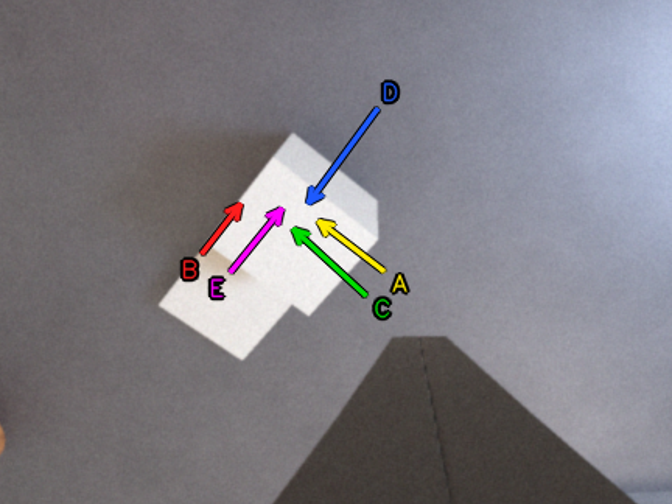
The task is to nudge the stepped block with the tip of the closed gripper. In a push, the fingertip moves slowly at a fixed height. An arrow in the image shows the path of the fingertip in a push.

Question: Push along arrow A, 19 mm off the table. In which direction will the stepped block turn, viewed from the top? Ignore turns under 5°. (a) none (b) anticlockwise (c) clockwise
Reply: b
